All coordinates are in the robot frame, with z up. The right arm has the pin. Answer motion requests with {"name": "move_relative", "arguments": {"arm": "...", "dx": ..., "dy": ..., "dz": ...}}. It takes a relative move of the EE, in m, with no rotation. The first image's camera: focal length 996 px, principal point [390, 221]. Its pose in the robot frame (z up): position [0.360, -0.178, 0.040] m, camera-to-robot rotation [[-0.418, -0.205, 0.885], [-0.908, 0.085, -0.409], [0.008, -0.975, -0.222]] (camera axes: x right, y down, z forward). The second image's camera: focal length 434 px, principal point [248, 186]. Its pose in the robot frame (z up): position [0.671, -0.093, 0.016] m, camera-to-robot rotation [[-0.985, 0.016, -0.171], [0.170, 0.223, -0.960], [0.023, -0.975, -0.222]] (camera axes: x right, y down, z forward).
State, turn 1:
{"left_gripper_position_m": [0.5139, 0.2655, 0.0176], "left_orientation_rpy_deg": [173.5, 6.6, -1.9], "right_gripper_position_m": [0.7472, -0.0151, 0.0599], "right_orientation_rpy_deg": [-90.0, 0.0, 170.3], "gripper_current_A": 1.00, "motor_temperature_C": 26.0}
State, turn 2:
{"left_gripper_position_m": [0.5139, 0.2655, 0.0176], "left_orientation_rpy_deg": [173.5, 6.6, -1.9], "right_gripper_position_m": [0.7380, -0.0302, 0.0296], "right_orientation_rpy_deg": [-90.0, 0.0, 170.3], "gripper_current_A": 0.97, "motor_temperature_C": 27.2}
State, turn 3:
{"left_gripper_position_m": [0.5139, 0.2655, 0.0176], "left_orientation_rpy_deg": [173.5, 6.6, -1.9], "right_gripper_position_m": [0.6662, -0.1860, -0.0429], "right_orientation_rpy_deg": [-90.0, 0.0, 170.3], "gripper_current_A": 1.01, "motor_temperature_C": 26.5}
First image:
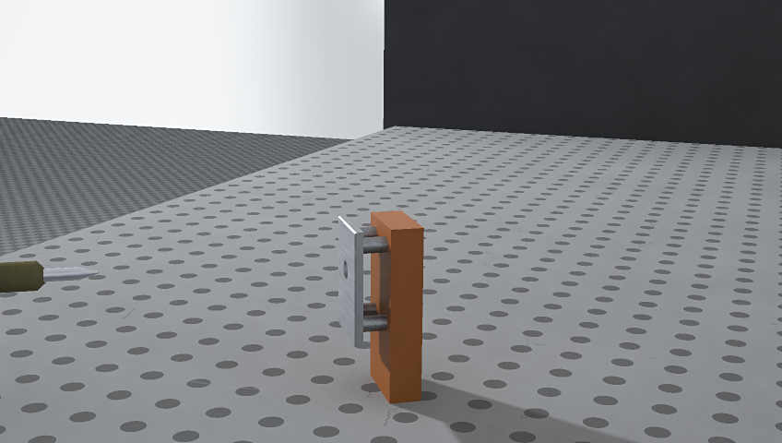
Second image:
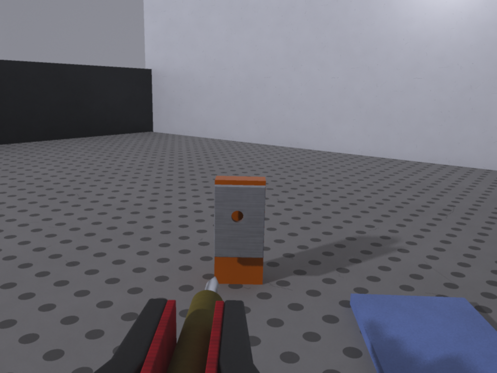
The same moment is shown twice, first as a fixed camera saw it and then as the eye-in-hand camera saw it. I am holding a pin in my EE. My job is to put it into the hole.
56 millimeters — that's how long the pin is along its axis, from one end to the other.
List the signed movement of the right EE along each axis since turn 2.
[-0.0718, -0.1558, -0.0725]

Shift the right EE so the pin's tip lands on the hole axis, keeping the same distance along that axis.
{"name": "move_relative", "arguments": {"arm": "right", "dx": -0.0052, "dy": 0.0009, "dz": -0.0025}}

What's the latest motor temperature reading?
26.5 C
